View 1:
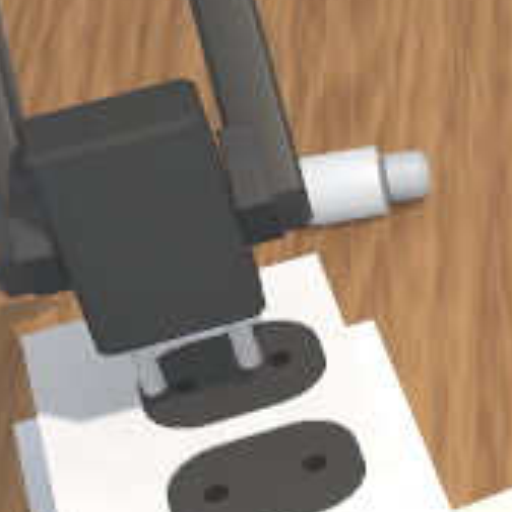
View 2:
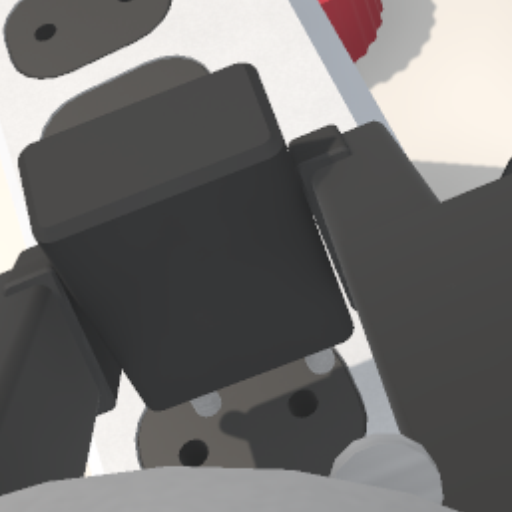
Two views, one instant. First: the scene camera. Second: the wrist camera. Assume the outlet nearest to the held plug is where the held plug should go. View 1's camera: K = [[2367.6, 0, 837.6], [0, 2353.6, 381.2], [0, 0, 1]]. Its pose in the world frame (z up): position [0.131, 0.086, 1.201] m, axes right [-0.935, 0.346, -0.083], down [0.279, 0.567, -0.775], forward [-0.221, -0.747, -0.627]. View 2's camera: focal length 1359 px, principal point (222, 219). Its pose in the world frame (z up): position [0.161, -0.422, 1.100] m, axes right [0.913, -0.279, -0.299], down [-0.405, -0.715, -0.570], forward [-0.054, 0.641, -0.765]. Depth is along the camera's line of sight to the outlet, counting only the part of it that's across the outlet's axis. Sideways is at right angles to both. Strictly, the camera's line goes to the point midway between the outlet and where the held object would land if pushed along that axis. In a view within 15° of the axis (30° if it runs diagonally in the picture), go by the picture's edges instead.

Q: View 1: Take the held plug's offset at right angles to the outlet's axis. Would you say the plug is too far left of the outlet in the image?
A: Yes

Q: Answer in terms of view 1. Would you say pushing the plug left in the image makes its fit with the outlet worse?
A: Yes

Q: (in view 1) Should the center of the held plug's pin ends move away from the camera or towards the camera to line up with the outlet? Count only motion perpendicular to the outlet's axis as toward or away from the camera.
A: Away

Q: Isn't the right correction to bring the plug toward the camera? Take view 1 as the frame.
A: No

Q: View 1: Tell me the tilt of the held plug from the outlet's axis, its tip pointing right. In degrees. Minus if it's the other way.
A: 2

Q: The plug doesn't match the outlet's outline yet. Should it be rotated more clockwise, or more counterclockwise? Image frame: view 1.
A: It should be rotated more counterclockwise.
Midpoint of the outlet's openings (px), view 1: (231, 372)
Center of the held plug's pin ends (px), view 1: (203, 376)
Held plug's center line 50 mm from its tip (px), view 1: (126, 167)
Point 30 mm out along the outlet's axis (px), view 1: (193, 251)
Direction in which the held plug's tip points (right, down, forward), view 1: [0.11, 0.77, 0.63]
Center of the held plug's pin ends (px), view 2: (265, 384)
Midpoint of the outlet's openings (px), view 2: (248, 428)
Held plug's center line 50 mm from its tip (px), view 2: (170, 197)
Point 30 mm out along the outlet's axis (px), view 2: (187, 332)
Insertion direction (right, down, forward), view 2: [0.30, 0.57, 0.77]
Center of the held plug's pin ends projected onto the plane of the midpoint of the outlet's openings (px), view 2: (271, 395)
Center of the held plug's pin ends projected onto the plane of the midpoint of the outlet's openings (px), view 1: (208, 390)
